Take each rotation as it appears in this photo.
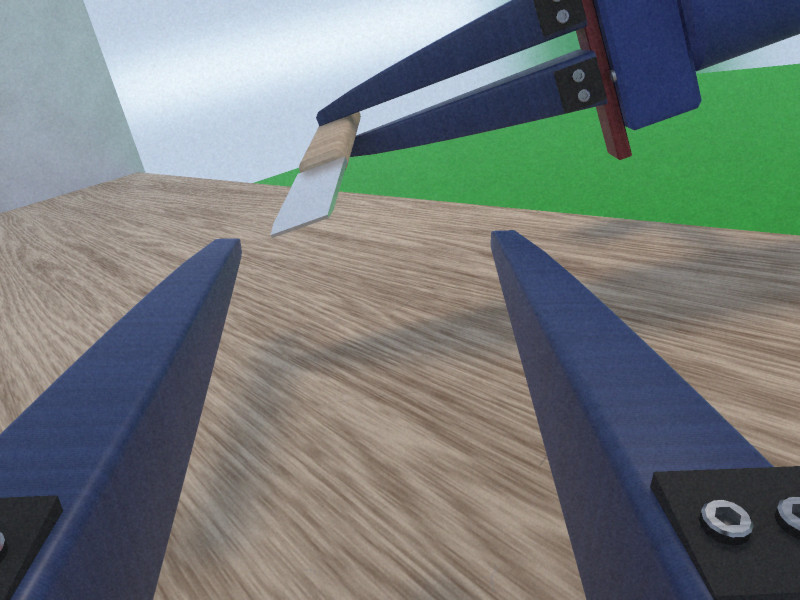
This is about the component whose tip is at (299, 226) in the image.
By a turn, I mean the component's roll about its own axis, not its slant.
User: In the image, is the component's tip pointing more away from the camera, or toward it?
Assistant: Toward
